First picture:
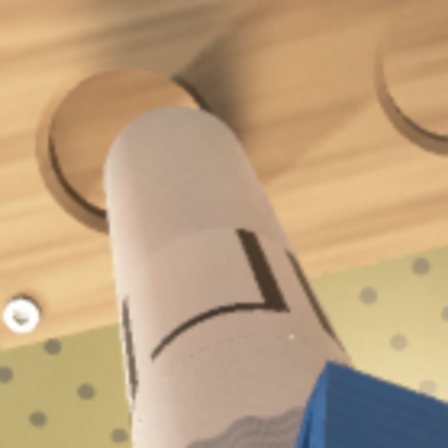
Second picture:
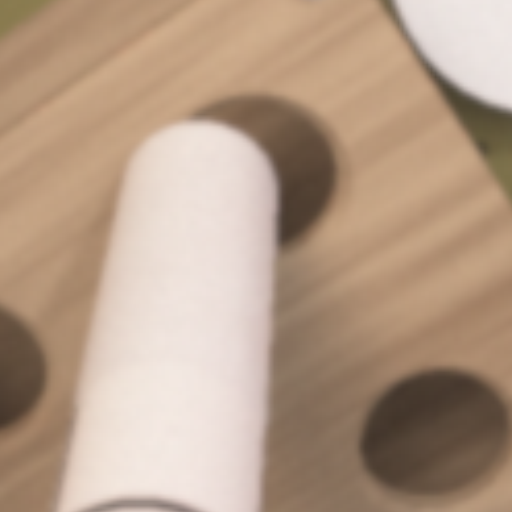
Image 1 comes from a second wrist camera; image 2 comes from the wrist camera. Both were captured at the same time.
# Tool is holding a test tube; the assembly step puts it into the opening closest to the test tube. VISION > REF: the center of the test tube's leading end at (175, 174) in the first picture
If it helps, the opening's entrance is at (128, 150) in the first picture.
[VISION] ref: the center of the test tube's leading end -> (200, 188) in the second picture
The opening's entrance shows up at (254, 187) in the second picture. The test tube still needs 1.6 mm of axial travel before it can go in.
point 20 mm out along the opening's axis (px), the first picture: (113, 194)
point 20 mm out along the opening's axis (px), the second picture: (268, 241)
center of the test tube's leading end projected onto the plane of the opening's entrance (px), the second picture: (199, 184)
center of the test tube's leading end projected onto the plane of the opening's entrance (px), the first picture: (176, 171)
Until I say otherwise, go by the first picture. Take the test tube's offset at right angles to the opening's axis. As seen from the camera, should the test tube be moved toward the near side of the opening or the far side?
near
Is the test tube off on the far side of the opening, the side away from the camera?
Yes
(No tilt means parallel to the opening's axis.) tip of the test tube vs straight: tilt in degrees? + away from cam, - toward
+5°
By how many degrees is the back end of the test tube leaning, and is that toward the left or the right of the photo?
7°, toward the right.
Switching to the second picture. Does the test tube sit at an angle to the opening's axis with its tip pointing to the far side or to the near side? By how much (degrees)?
4° to the near side
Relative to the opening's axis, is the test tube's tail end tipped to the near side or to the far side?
far side
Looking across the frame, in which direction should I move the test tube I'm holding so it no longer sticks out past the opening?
To the right.
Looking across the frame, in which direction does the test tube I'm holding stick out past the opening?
To the left.
